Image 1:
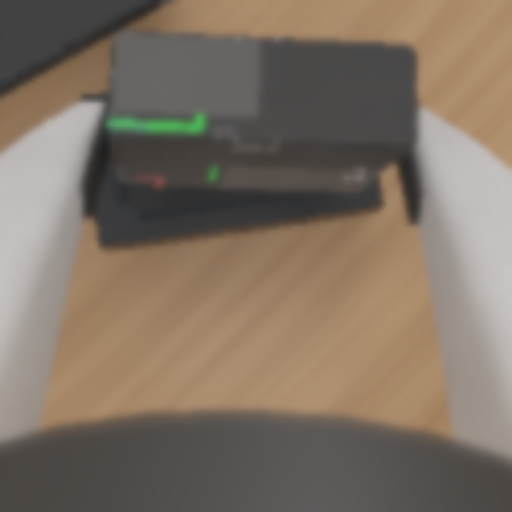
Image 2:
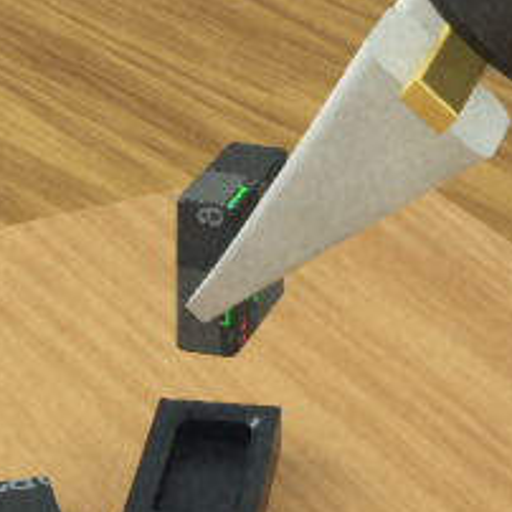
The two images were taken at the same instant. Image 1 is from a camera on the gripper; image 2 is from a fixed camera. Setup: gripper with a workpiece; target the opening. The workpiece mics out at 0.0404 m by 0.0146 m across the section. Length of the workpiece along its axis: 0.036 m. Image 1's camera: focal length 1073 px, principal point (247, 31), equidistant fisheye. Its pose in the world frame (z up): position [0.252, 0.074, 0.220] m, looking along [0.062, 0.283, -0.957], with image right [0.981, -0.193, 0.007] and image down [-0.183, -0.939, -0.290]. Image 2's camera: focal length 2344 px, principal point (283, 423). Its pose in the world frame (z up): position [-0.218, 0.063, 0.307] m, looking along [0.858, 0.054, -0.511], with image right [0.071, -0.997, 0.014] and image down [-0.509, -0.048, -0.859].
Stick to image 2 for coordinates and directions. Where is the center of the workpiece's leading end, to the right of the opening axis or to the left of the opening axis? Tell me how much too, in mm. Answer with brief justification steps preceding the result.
Bottom at (231, 321), opening at (203, 460)
Gap along the axis ≈ 37.5 mm
Pushed straight in, it lands at (230, 459)
Its miss has a component of 27.0 px right
Scale that way ≈ 4.18 px/mm
Offset = 27.0 / 4.18 = 6.5 mm
So: 6.5 mm right

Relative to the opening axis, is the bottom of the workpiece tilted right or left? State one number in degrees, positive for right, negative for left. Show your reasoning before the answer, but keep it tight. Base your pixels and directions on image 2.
Bottom at (231, 321)
30 mm back along its center line: (233, 199)
If it were straight, that would be at (231, 203)
The difference has a component of 1.9 px right
At about 4.44 px/mm, that's 1.9 / 4.44 = 0.4 mm
Its back end leans asin(0.4 / 30) = 1° that way, so its bottom points left
So: -1

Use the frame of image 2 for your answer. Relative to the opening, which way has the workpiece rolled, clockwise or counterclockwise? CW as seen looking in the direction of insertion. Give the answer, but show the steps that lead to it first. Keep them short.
Across its bottom, its midline runs from (203, 317) to (258, 324)
Matched to the opening, that would run from (202, 319) to (259, 323)
So it's rolled about 10° clockwise
So: clockwise

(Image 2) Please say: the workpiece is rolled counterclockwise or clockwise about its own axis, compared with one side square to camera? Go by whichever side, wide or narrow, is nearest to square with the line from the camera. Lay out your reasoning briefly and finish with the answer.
Across its bottom, its midline runs from (203, 317) to (258, 324)
Square to the camera, that would run from (202, 320) to (259, 321)
So it's rolled about 17° clockwise
So: clockwise

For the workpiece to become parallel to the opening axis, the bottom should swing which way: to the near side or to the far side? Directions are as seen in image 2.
far side

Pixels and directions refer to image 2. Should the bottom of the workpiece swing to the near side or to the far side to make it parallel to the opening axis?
far side

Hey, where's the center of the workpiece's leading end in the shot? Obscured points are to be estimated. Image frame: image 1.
(243, 144)

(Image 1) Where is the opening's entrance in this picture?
(230, 150)

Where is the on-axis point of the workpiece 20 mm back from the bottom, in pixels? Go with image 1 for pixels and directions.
(254, 117)

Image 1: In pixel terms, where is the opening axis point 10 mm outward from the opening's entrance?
(230, 140)

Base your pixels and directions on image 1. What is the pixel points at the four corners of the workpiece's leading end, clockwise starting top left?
(123, 99), (362, 109), (363, 189), (119, 180)

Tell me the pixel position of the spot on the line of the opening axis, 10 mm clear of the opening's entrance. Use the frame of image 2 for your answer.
(203, 424)

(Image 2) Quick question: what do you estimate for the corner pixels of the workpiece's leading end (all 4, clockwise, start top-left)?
(229, 286), (282, 293), (233, 358), (176, 350)

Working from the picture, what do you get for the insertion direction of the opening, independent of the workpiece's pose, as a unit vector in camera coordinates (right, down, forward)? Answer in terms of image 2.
[-0.01, 0.86, 0.51]

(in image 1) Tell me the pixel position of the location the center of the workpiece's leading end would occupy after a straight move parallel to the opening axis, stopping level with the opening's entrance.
(242, 180)

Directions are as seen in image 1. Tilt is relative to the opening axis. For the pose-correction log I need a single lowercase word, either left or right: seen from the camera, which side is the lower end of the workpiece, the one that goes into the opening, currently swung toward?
left

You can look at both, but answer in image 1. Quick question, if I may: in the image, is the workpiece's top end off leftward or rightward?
It is off 5° rightward.
